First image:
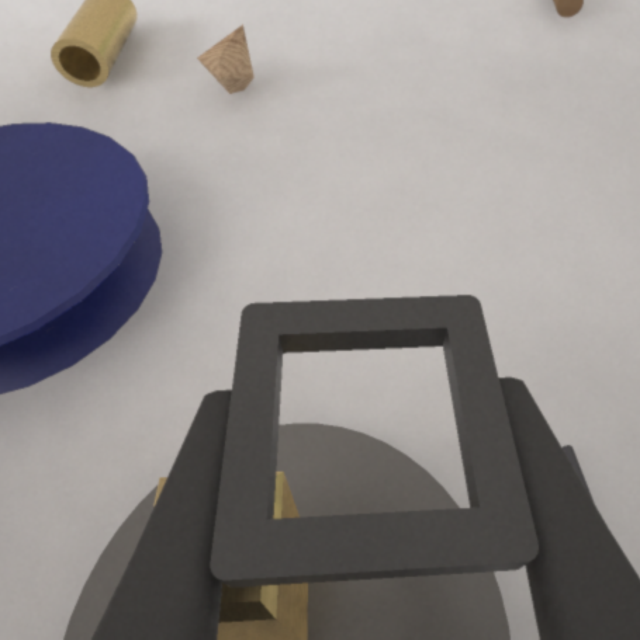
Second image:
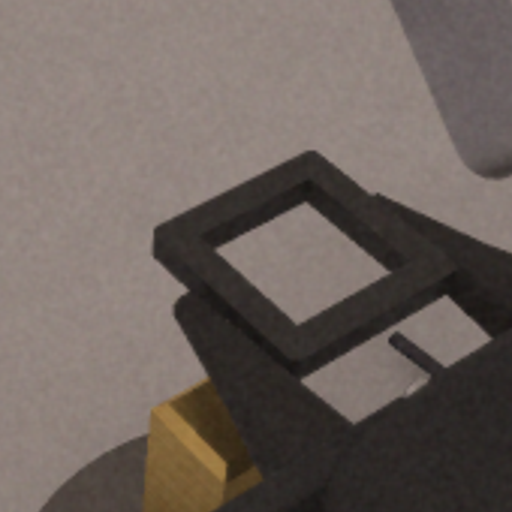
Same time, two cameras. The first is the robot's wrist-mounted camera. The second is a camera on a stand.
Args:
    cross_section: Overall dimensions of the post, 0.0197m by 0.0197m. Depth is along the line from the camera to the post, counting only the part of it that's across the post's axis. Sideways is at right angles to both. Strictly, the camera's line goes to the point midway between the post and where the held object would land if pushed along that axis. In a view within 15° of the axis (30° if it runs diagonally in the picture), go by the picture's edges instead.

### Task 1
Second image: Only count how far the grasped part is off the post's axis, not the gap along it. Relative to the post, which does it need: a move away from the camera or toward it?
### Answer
toward
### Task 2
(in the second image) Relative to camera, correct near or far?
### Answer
Near
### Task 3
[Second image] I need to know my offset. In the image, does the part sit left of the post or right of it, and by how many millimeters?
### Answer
Right of it, 7.6 mm
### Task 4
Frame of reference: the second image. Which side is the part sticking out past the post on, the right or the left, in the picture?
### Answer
right
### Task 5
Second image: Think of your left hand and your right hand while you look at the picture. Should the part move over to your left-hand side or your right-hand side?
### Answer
It should move over to the left-hand side.
